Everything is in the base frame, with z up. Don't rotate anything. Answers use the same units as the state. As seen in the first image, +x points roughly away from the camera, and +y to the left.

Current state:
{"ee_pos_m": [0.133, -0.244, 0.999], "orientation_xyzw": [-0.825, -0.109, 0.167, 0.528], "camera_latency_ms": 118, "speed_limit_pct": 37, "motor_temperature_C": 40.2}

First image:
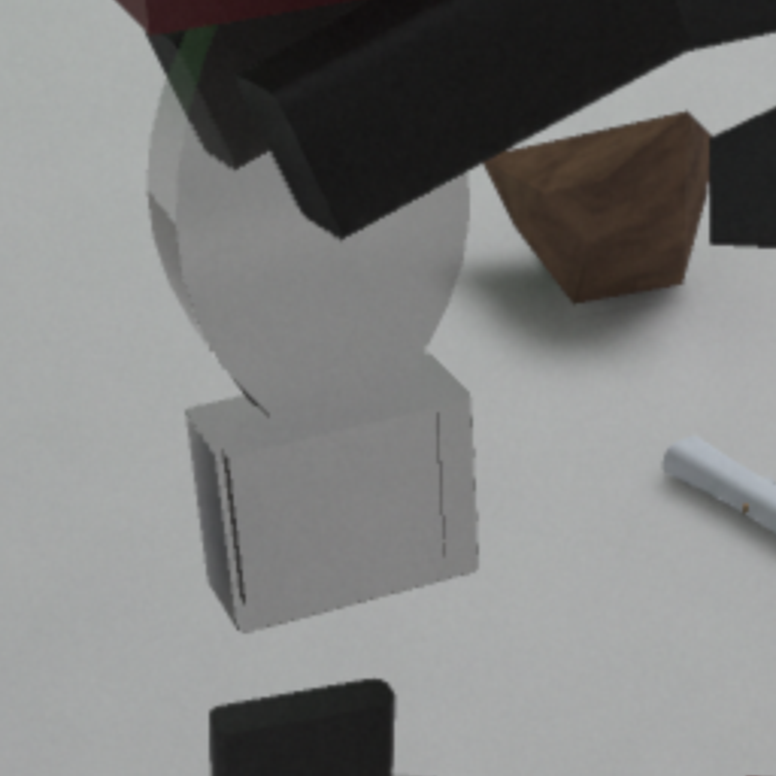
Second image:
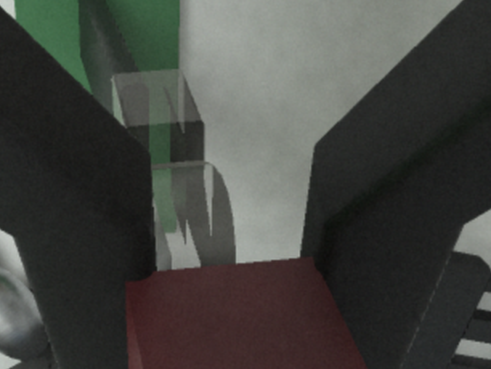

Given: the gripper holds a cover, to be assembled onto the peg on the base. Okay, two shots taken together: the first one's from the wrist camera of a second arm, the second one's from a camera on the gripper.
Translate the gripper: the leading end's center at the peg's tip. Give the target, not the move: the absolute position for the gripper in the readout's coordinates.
[0.132, -0.241, 0.988]
